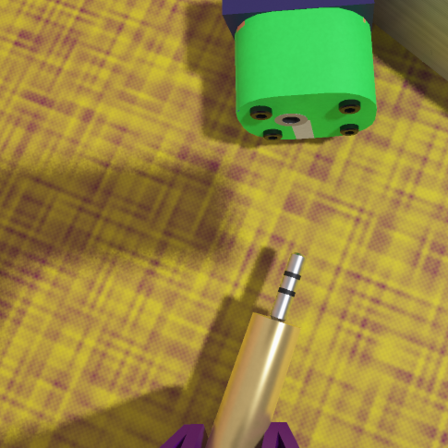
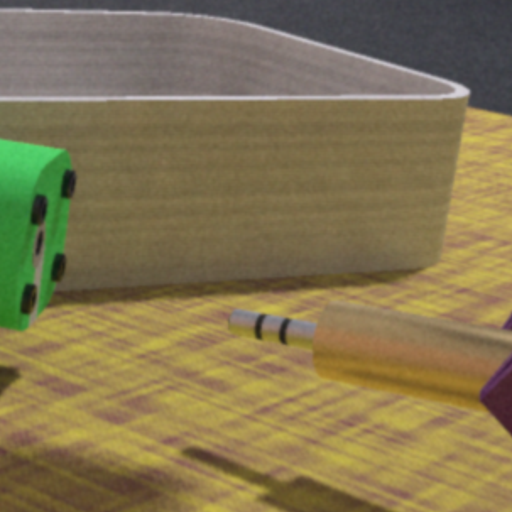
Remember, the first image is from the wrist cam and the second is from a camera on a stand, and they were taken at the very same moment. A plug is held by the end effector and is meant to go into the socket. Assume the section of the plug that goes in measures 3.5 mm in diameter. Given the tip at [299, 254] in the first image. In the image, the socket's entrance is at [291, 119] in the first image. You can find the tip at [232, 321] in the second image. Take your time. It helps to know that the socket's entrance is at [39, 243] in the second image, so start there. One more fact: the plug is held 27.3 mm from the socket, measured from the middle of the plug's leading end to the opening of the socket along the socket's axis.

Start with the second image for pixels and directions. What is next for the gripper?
Swing the plug's tail end 21 degrees to the far side, pivoting on its tip. Shift the plug 5.6 mm toward the top of the picture and 1.6 mm to the near side. Then slide it straight in.
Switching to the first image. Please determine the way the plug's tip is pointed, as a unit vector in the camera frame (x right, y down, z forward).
[0.30, -0.92, 0.25]
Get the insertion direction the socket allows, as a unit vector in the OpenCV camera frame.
[-0.06, -0.98, 0.17]
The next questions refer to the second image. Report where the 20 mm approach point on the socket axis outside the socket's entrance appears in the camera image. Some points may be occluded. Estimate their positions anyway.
[183, 269]
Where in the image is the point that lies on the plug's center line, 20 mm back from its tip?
[374, 348]
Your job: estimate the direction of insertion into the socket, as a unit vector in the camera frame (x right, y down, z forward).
[-0.94, -0.16, 0.30]
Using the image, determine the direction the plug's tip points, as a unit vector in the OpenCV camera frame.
[-0.77, -0.11, 0.63]
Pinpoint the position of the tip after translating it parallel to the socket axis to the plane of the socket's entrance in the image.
[34, 284]
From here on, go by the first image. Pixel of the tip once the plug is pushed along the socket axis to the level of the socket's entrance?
[294, 129]
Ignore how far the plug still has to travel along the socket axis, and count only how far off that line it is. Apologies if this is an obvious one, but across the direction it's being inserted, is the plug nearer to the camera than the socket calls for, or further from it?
further
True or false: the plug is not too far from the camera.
False
